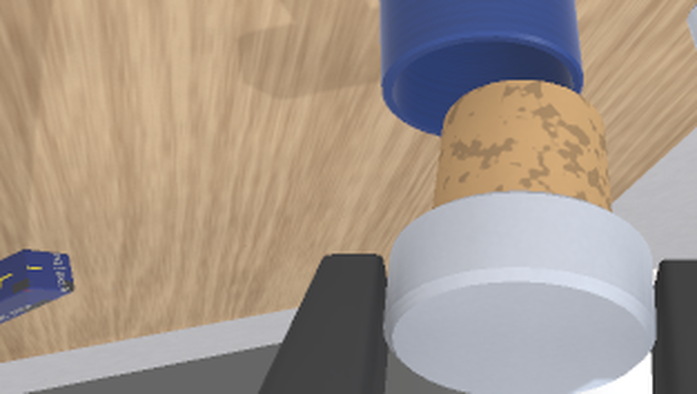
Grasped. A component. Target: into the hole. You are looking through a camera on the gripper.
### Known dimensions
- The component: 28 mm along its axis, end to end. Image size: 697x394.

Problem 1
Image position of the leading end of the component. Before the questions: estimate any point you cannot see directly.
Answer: [523, 133]
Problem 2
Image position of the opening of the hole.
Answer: [483, 92]
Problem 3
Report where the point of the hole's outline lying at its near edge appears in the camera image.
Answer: [478, 41]
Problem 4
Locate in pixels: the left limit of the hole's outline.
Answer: [393, 98]
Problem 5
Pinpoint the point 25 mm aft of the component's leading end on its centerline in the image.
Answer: [520, 317]
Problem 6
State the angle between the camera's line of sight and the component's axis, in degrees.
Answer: 52°
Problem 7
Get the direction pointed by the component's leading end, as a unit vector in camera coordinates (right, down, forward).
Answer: [0.01, -0.85, 0.53]
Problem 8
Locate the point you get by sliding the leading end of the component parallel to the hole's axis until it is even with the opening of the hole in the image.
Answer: [521, 100]
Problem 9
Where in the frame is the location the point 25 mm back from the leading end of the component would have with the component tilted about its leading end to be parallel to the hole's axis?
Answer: [540, 331]
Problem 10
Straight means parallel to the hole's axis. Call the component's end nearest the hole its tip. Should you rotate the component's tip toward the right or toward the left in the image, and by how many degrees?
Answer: Toward the left, 5°
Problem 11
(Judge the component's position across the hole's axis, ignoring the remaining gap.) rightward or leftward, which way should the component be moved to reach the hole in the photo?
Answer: leftward
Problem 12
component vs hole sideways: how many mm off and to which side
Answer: 4.4 mm, right
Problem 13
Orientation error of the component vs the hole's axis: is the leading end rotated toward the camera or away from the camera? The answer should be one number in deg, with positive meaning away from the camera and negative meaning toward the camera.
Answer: +9
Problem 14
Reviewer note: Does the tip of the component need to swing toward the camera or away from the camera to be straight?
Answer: The tip needs to swing 9° toward the camera.
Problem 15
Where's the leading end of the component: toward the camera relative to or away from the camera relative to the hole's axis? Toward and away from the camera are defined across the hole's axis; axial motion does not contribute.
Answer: away
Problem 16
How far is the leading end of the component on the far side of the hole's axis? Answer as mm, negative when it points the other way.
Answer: +2.4
